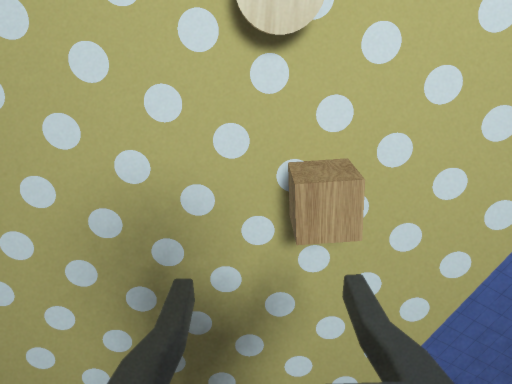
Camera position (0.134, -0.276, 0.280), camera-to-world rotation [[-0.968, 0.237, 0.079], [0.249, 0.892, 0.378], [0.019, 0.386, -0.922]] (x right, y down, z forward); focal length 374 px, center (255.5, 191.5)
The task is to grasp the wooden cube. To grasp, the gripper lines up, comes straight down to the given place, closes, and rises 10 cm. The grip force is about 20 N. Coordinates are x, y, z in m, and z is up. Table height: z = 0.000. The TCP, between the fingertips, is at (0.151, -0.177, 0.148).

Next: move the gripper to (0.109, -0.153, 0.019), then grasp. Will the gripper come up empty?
No
